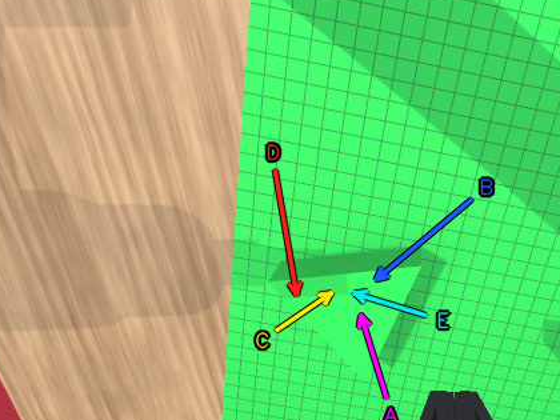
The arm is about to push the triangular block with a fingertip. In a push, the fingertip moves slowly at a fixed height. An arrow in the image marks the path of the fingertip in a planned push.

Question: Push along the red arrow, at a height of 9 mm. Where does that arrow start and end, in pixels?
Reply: From [275, 170] to [296, 294]

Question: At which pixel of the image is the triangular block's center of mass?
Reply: [354, 300]

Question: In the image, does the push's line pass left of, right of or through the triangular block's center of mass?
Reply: Left of it

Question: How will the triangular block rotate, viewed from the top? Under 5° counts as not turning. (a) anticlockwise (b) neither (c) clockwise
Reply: a
